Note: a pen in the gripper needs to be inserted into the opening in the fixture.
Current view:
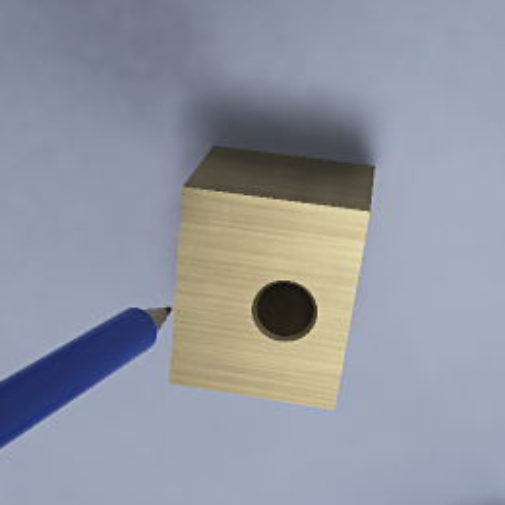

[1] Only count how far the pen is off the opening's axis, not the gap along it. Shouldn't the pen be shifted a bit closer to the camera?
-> No
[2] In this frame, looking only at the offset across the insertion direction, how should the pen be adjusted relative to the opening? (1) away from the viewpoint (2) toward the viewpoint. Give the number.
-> 1
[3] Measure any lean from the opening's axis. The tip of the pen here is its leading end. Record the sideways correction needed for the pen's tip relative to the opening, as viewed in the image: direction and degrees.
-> Left, 15°
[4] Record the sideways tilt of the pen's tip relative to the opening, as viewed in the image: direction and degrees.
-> Right, 15°
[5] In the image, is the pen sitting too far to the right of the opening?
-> No
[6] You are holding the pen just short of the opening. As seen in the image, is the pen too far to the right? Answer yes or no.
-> No
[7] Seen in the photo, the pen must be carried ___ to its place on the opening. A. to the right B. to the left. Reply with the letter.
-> A
